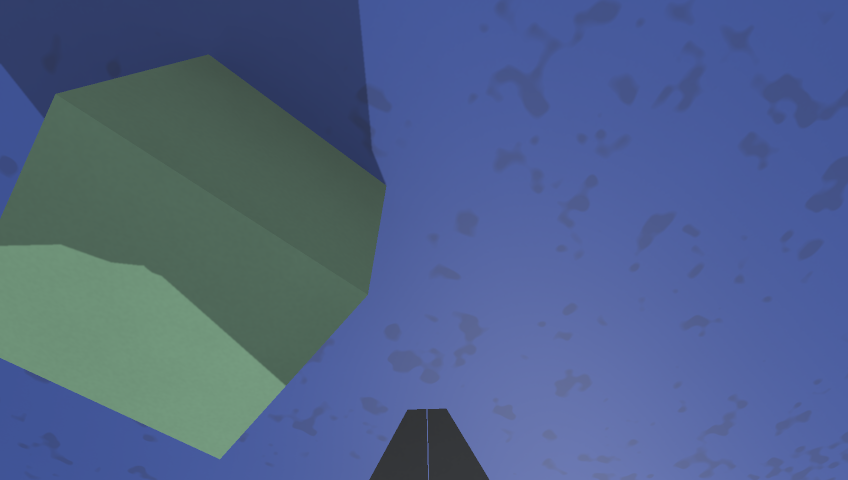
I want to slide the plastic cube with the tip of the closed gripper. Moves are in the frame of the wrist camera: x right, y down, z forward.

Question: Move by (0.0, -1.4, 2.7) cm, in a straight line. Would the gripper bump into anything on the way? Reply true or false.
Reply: false

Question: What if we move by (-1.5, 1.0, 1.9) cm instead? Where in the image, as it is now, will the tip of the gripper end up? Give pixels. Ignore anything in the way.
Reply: (364, 428)

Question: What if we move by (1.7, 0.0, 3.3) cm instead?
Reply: (486, 373)

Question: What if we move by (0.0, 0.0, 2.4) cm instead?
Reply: (426, 383)

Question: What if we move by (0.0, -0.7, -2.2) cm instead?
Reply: (428, 428)
